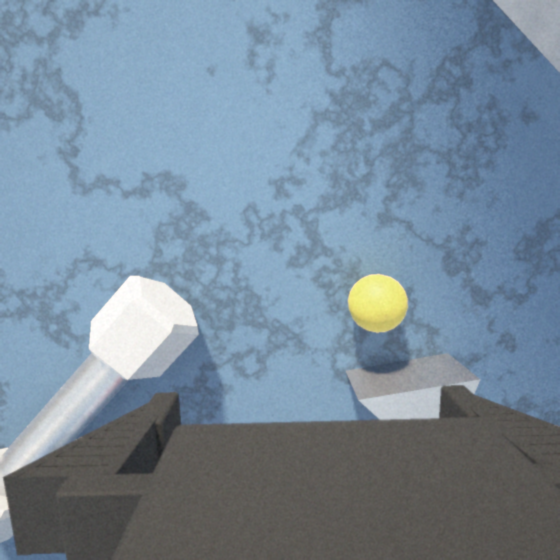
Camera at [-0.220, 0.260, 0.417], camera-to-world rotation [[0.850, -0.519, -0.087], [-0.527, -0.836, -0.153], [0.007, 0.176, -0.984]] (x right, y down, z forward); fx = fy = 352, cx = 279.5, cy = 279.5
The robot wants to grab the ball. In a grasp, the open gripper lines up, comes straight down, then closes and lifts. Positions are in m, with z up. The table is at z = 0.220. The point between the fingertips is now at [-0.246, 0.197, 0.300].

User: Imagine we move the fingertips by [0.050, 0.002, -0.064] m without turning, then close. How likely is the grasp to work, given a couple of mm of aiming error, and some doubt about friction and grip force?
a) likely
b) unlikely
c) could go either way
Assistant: a

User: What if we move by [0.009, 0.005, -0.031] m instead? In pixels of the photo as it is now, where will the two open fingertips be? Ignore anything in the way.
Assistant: [209, 354] and [419, 348]

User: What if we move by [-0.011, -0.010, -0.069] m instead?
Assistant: [208, 368] and [374, 364]

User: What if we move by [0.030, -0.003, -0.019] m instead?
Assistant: [259, 356] and [487, 350]

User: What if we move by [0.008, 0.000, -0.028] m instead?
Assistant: [213, 367] and [425, 361]

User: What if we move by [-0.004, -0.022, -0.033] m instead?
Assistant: [220, 413] and [422, 408]

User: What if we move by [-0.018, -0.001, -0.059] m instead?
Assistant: [183, 368] and [359, 364]

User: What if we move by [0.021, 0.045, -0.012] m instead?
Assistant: [166, 270] and [418, 264]
